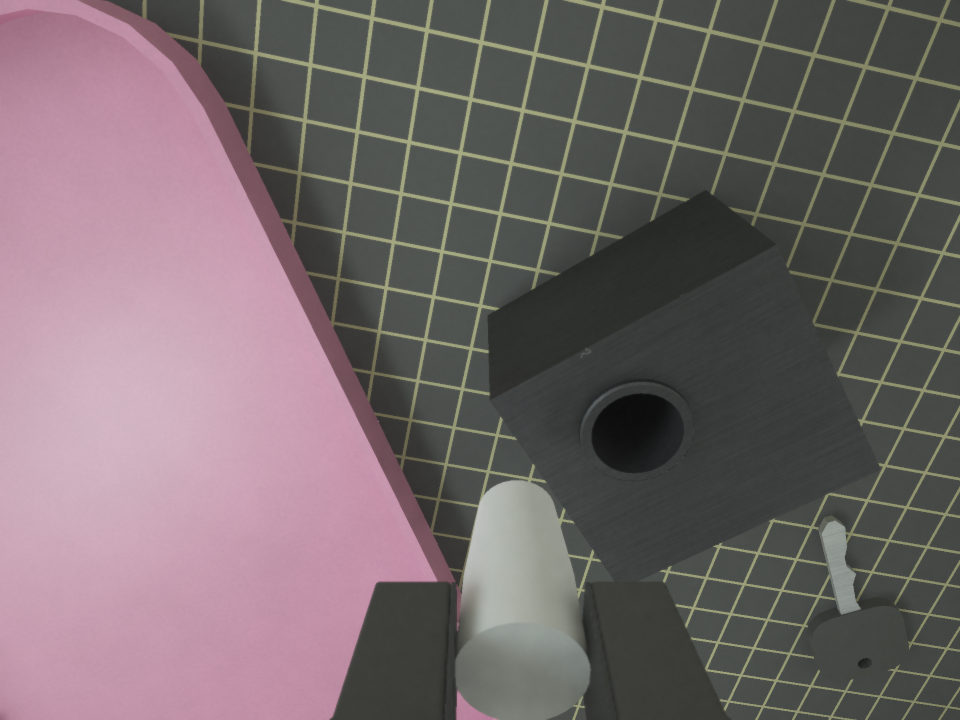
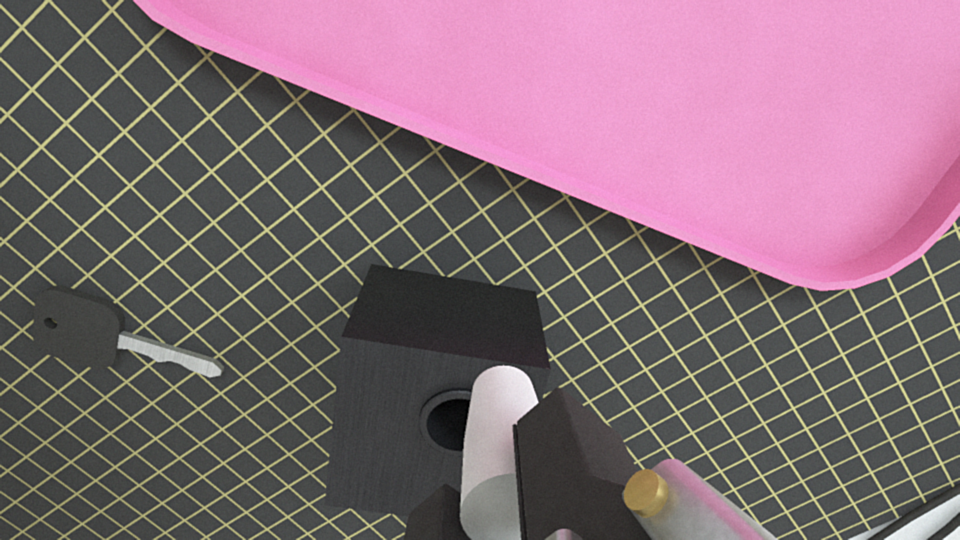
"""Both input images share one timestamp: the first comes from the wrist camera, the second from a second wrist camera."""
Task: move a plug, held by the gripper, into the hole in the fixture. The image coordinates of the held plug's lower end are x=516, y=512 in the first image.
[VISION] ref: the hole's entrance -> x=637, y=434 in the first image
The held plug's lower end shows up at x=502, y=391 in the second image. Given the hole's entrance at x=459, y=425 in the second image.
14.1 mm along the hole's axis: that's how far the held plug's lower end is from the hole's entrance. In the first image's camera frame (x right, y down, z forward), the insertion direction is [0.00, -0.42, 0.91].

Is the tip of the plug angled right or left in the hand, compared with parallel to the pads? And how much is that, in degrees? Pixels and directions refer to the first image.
1° right
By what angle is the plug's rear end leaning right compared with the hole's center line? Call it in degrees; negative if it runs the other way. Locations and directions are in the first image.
-1
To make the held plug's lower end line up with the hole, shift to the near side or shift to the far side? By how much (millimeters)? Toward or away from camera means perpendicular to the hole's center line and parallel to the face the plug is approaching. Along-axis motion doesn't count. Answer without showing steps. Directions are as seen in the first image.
1.3 mm to the near side
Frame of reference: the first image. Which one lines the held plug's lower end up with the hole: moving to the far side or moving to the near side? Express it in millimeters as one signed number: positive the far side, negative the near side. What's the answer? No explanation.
-1.3
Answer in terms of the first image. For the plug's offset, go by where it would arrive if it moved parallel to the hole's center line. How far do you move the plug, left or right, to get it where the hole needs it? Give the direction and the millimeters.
23.0 mm right
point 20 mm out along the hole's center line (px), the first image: x=662, y=500
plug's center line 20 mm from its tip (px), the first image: x=519, y=598
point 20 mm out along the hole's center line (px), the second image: x=456, y=486
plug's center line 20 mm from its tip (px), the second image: x=508, y=456
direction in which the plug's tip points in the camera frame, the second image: [-0.02, -0.40, 0.92]
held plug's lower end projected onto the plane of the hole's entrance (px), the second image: x=500, y=354
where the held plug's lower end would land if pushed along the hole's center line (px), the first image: x=513, y=465
